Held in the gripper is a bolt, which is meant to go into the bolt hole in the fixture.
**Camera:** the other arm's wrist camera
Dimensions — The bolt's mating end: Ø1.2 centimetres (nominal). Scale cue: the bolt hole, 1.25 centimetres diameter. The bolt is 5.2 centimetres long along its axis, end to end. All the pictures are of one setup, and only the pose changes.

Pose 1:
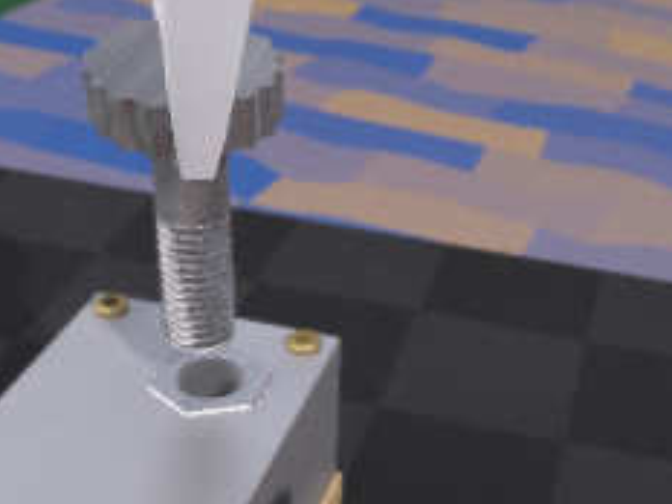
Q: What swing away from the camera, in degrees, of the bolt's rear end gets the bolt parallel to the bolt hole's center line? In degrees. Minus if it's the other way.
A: 6.0
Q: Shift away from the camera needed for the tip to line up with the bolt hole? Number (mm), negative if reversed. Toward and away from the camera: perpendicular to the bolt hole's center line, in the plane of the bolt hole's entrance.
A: 0.3
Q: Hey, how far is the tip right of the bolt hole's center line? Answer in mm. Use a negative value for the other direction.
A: -1.5

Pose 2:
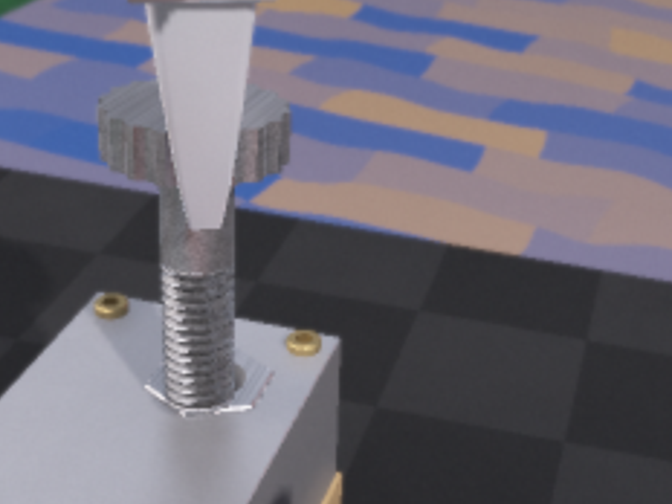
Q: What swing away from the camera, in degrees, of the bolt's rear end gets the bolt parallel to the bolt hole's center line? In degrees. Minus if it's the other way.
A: -5.6
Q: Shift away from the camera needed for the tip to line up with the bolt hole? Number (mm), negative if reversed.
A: 7.9
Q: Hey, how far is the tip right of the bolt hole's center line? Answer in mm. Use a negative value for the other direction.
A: -2.0

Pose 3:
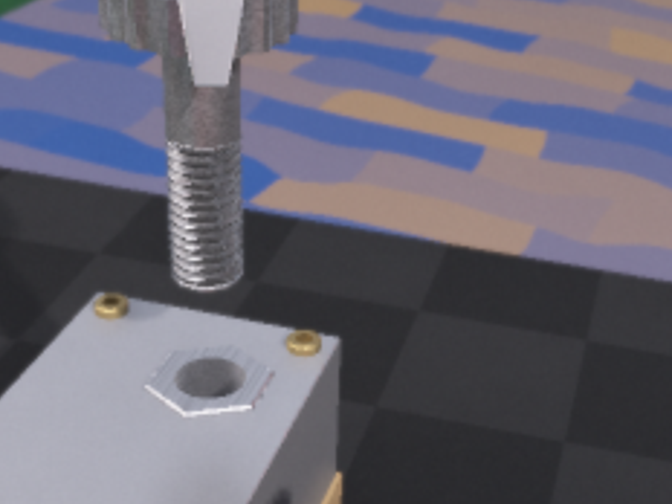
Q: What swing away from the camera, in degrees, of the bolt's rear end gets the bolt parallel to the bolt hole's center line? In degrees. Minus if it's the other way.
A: 0.0
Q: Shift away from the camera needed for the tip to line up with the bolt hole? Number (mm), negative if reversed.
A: 0.0
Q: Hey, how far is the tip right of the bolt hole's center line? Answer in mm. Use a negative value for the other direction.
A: 0.0

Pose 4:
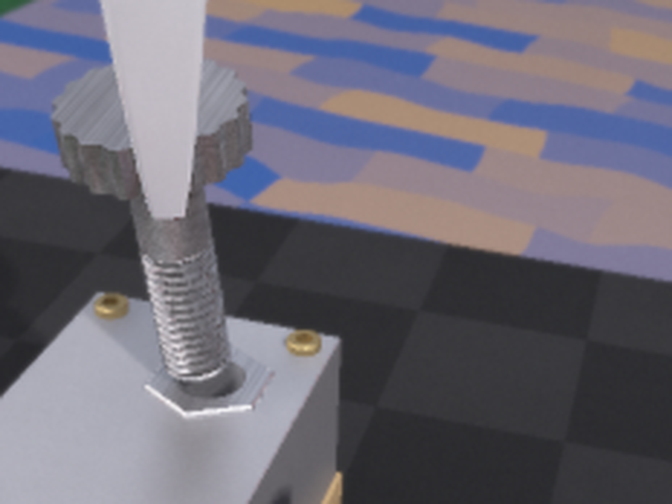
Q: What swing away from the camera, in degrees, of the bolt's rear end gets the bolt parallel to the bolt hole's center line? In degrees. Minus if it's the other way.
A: 6.4
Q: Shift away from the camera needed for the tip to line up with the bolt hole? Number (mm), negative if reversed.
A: -0.7
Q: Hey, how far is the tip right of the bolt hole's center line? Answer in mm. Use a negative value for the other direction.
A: -2.1

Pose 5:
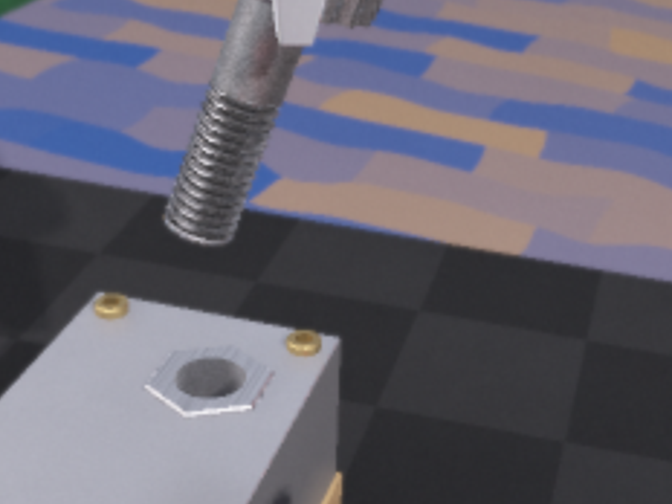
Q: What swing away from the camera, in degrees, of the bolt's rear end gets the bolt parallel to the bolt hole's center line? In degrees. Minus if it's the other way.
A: -1.1
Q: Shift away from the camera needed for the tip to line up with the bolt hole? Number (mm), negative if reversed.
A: -1.7
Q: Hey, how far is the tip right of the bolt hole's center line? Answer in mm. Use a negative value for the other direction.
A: -1.4

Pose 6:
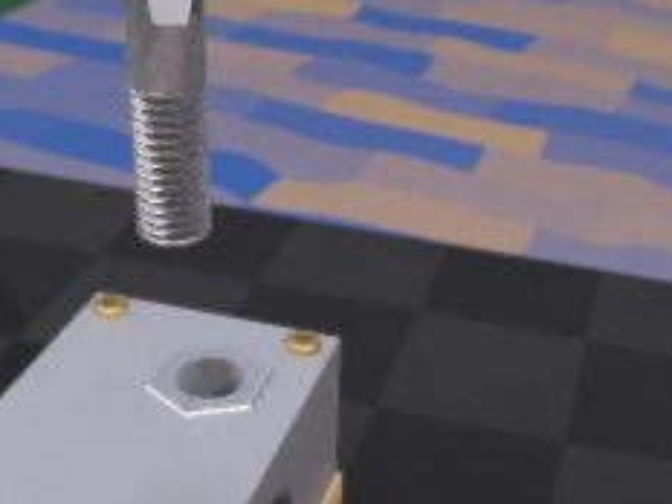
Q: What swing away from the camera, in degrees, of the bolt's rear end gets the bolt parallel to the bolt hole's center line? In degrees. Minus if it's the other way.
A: 0.0
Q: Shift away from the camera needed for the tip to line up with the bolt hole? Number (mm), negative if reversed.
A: 0.1
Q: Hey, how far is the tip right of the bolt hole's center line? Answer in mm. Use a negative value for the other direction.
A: -5.1

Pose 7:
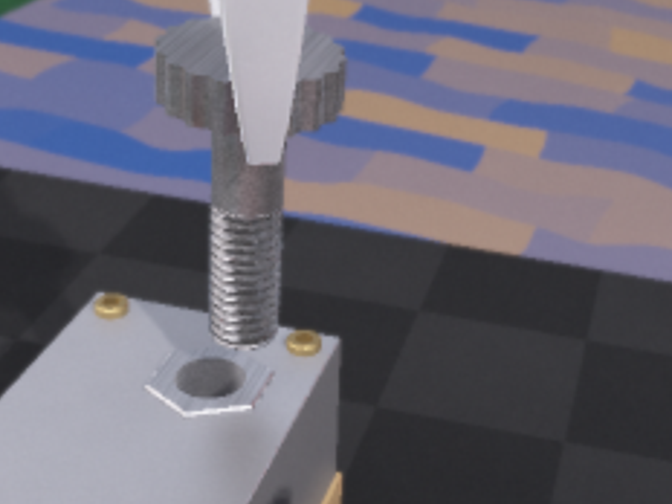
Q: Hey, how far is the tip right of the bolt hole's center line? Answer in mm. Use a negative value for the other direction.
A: 5.8

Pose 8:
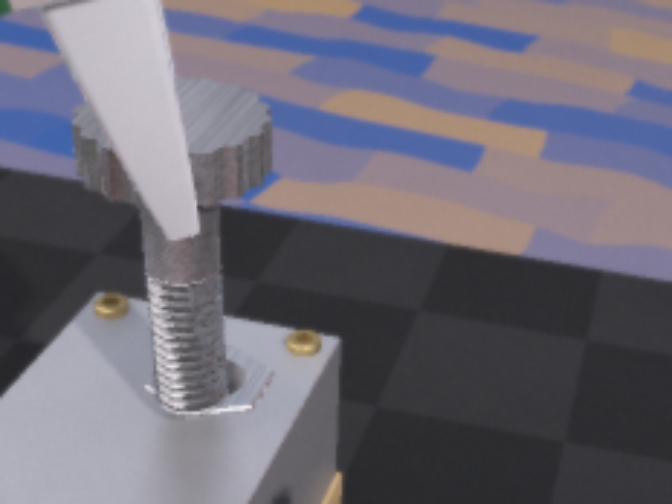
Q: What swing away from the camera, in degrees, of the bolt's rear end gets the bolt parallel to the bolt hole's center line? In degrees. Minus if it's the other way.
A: 0.3
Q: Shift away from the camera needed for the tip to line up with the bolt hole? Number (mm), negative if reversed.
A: 8.5
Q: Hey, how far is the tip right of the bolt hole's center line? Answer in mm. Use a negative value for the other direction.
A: -3.2
